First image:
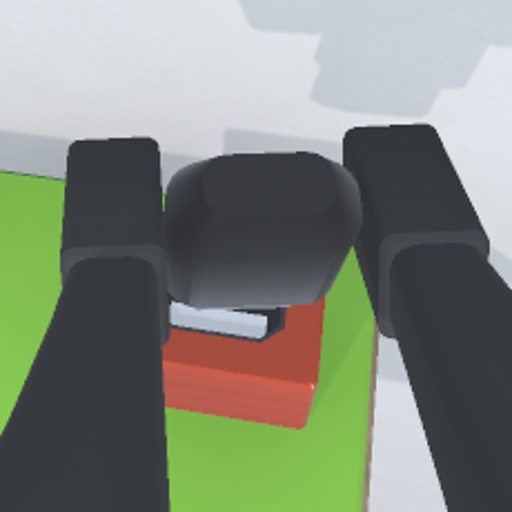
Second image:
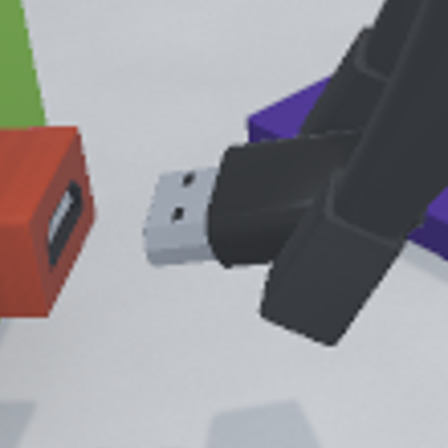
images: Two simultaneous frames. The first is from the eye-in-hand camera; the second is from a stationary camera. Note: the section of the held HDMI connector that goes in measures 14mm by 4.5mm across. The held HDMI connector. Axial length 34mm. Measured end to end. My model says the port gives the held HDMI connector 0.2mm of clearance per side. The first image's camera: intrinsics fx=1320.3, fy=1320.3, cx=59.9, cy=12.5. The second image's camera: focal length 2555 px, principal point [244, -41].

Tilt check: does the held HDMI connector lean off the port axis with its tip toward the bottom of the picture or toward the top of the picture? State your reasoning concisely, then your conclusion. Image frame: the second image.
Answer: Tip at [157, 214]
10 mm back along its center line: [232, 205]
If it were straight, that would be at [235, 212]
The difference has a component of 7.3 px toward the top of the picture
At about 8.24 px/mm, that's 7.3 / 8.24 = 0.9 mm
Its rear end leans asin(0.9 / 10) = 5° that way, so its tip points toward the bottom of the picture
Final answer: Down

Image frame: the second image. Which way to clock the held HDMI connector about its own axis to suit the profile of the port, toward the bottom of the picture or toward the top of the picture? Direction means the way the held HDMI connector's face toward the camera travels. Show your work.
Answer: Across its tip, its midline runs from [151, 200] to [163, 227]
Matched to the port, that would run from [152, 198] to [162, 229]
So it's rolled about 11° toward the bottom of the picture
Final answer: Up

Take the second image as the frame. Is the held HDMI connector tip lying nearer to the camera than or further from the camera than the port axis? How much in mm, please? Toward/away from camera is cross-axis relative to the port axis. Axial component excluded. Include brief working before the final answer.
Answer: The second image: tip at [157, 214], port at [64, 220]
The first image: tip at [241, 288], port at [218, 311]
Let g be the gap along the axis, d the offset away from the second image's camera, and s the offset downward in the second image
s ≈ -0.6 mm
In the second image it looks 11.4 mm out along the axis: 0.95 g + 0.32 d = 11.4
In the first image it looks 2.2 mm across the axis (right is positive): -0.82 d + 0.57 s = 2.2
Solving: g = 13.0 mm, d = -3.1 mm
Final answer: 3.1 mm nearer
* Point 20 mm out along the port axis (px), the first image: [223, 240]
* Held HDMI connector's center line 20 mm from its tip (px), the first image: [255, 233]
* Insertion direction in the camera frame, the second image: [-0.97, 0.04, 0.25]
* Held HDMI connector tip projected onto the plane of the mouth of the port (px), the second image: [56, 215]
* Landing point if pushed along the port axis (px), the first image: [236, 332]

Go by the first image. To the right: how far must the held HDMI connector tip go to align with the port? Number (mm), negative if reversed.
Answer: -2.3
